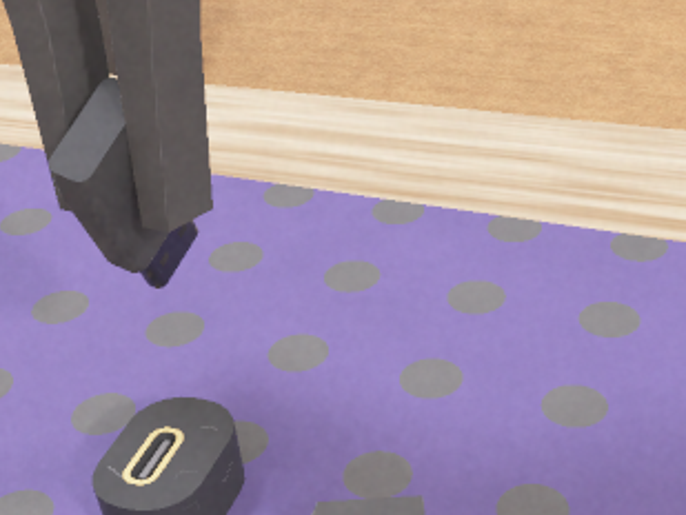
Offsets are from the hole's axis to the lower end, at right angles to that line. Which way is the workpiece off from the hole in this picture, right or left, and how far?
Right, 12 mm
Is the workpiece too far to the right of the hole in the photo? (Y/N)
Y
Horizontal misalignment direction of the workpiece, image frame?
right
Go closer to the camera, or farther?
Closer.
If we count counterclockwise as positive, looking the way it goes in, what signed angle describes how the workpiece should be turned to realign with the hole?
12°
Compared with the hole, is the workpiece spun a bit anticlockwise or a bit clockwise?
clockwise
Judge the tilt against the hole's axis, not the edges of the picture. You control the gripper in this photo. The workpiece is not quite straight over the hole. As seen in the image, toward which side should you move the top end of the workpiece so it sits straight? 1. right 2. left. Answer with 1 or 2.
1
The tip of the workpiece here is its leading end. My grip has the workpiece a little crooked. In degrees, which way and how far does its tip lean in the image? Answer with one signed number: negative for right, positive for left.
-11°
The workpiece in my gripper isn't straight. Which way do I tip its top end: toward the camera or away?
Away from the camera.
